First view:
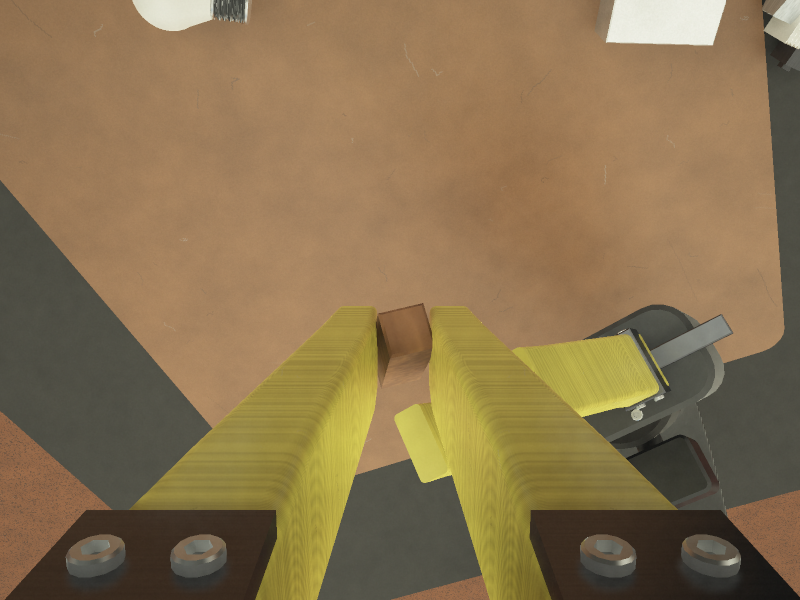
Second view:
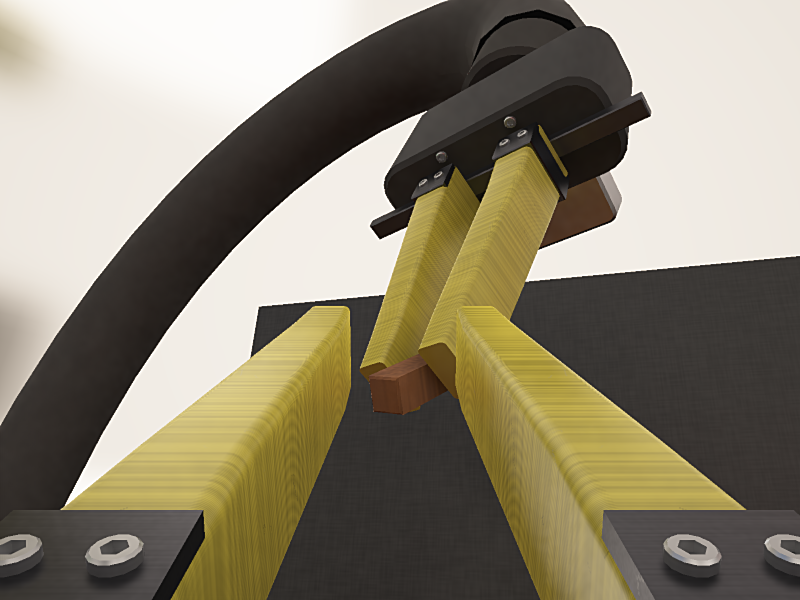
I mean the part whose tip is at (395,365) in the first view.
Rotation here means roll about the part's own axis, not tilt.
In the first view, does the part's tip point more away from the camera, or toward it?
Away
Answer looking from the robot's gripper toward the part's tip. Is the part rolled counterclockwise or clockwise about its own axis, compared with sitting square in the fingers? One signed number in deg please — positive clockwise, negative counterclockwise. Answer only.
-15
